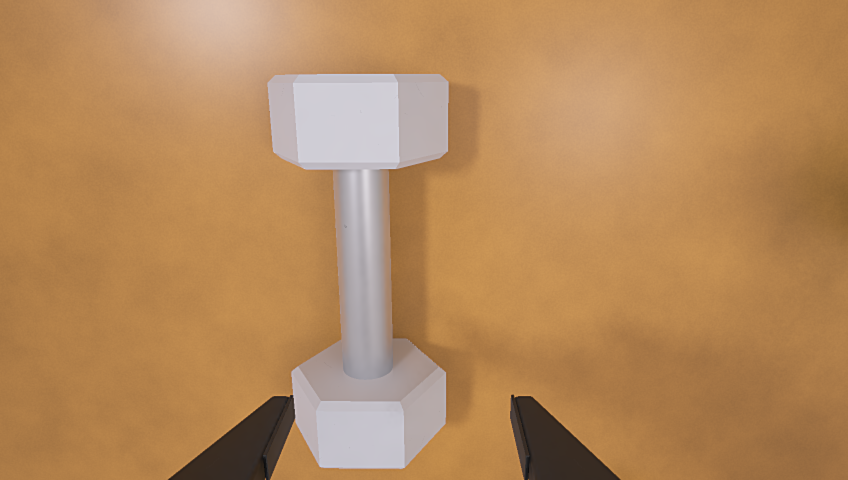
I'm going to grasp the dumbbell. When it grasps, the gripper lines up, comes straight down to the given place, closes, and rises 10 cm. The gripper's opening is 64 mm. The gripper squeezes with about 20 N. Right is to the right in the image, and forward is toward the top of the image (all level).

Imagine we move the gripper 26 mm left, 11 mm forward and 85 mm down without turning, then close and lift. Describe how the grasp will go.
It slips out of the fingers as they lift.

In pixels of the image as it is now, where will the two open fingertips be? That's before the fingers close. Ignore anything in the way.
(281, 273) and (426, 273)

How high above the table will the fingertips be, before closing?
40 mm

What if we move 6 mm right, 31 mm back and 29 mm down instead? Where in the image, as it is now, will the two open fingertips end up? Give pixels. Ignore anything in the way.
(337, 434) and (513, 434)

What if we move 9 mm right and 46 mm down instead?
(349, 336) and (519, 335)
